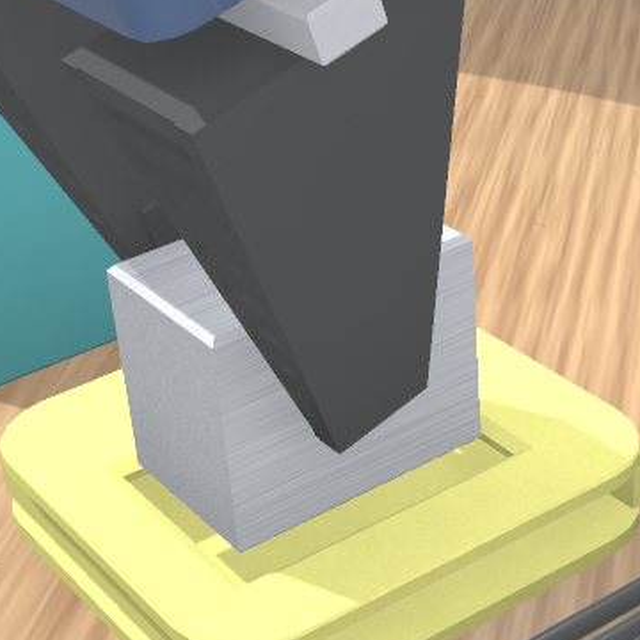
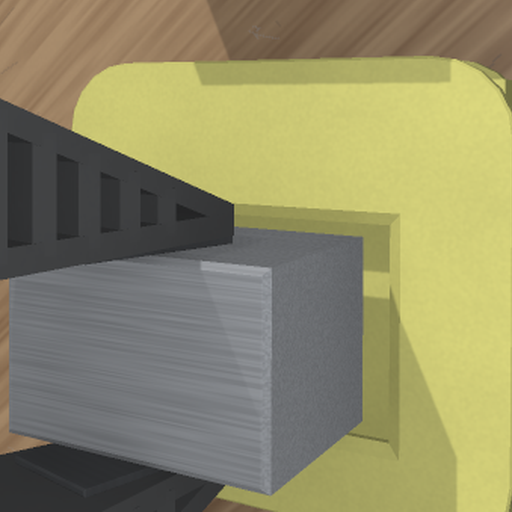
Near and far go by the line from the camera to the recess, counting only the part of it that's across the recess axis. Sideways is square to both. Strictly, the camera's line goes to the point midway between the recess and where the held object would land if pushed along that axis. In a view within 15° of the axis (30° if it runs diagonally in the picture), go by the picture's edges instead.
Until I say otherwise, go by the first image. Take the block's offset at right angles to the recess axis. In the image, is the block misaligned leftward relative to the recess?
Yes
